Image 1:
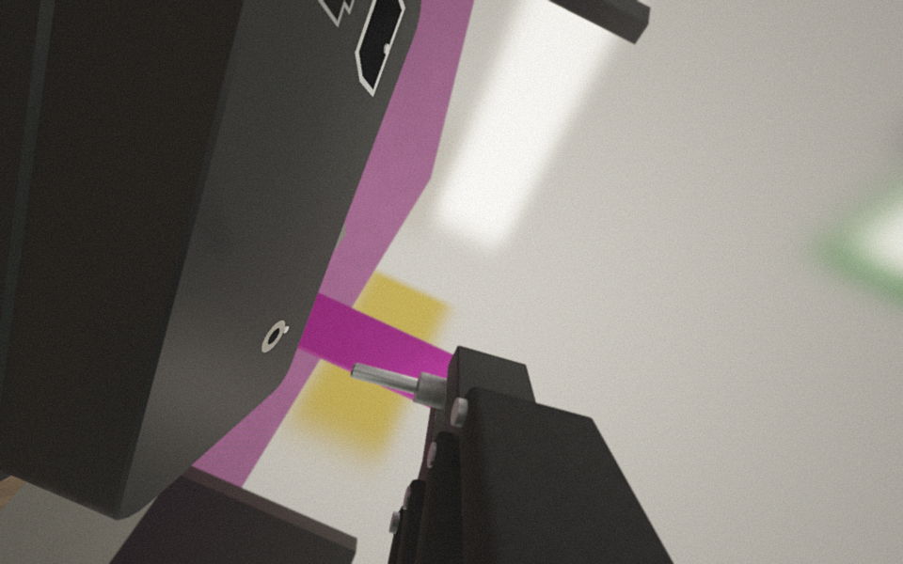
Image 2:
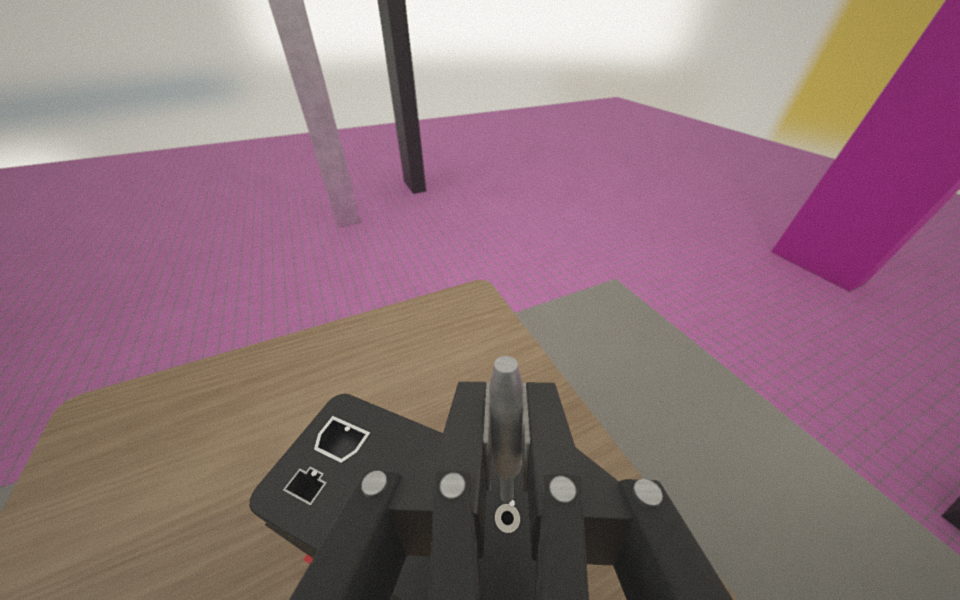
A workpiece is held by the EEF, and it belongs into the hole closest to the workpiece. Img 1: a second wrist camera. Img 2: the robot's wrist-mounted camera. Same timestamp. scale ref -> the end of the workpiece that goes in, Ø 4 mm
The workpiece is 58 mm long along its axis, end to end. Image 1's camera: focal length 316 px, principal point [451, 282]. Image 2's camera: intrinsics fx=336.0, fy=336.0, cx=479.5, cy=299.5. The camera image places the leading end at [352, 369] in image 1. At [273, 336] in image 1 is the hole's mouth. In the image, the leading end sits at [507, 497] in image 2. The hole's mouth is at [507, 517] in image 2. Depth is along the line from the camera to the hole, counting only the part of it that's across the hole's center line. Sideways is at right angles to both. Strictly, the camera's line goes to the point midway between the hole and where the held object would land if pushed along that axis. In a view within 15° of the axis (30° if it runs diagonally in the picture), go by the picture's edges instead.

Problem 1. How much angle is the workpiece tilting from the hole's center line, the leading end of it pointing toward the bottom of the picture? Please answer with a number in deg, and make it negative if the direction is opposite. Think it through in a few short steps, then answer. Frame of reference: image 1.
Leading end at [352, 369]
20 mm back along its center line: [424, 388]
If it were straight, that would be at [420, 400]
The difference has a component of 12.5 px toward the top of the picture
At about 3.95 px/mm, that's 12.5 / 3.95 = 3.2 mm
Its back end leans asin(3.2 / 20) = 9° that way, so its leading end points toward the bottom of the picture
=> 9

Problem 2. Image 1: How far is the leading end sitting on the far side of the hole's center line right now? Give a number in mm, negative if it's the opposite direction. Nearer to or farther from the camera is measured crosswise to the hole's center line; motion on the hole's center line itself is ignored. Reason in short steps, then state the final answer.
Image 1: leading end at [352, 369], hole at [273, 336]
Image 2: leading end at [507, 497], hole at [507, 517]
Let g be the gap along the axis, d the offset away from image 1's camera, and s the offset downward in image 1
s ≈ -0.5 mm
In image 1 it looks 20.7 mm out along the axis: 0.94 g + 0.35 d = 20.7
In image 2 it looks -1.3 mm across the axis (right is positive): 0.65 d + 0.76 s = -1.3
Solving: g = 22.5 mm, d = -1.4 mm
=> -1.4

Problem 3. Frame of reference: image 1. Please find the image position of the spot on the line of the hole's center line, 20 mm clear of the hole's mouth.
[342, 367]

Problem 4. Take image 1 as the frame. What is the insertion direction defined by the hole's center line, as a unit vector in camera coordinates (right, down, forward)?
[-0.91, -0.42, -0.03]

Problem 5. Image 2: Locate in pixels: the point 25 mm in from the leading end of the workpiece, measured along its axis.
[506, 451]

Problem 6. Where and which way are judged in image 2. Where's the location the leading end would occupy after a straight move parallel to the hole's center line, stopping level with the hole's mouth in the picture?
[503, 519]

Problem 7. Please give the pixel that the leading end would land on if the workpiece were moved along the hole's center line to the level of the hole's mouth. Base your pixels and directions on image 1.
[272, 333]
